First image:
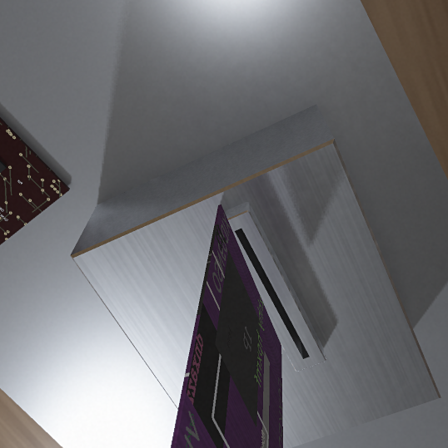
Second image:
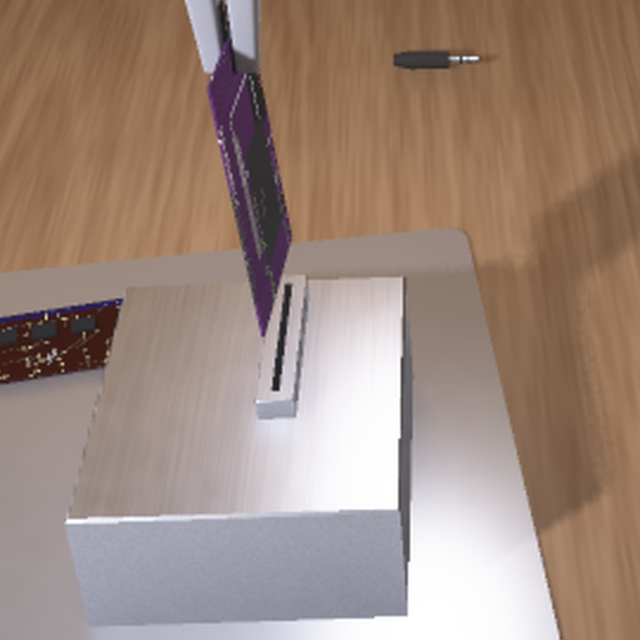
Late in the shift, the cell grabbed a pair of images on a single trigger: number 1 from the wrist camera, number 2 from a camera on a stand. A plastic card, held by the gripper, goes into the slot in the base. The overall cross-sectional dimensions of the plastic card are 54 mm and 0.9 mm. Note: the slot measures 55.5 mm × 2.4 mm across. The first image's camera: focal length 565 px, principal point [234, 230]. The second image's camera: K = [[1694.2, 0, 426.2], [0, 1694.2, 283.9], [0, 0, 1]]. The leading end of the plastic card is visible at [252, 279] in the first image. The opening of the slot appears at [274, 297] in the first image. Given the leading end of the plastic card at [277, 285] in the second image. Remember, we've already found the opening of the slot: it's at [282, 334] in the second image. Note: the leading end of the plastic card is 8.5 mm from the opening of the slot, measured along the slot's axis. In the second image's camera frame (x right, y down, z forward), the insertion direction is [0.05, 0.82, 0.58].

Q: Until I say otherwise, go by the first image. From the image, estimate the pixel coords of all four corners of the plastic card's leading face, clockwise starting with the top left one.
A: [220, 209], [223, 208], [280, 341], [277, 342]

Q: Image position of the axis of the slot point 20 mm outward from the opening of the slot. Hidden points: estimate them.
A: [278, 335]

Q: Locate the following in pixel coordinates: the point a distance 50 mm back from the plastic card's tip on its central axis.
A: [244, 401]

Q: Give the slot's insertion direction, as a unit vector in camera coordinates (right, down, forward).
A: [0.00, -0.45, 0.89]

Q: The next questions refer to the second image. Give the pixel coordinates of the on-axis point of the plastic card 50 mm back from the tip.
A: [249, 149]

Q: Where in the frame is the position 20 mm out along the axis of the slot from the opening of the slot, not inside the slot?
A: [275, 282]

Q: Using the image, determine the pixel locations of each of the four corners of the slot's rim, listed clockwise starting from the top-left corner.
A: [285, 283], [292, 283], [279, 391], [271, 391]

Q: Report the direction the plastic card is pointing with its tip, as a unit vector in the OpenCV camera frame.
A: [0.12, 0.81, 0.57]

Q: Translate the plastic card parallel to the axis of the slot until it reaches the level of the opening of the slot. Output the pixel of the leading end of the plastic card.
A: [280, 307]

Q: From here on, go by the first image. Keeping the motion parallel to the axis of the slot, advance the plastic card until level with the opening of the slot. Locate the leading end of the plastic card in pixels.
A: [251, 265]

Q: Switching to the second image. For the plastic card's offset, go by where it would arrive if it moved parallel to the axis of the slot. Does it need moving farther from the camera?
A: No.

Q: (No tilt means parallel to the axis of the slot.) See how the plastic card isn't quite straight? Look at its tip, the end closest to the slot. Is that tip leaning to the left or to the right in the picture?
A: Right

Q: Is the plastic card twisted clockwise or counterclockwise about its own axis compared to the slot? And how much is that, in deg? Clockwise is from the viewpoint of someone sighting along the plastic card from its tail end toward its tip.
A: Clockwise, 4.9°
